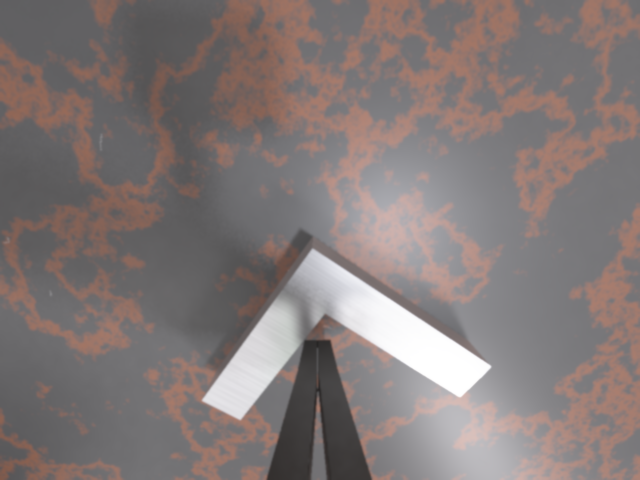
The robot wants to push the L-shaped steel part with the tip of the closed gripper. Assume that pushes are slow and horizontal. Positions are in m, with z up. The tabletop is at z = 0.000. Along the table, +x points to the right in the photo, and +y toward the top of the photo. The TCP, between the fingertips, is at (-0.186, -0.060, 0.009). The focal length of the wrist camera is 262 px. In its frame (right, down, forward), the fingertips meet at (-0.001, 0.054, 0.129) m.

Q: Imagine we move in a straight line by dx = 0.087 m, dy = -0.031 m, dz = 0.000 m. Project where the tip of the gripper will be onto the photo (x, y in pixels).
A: (480, 397)

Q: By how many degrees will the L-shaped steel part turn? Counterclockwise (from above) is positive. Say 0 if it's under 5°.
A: 0
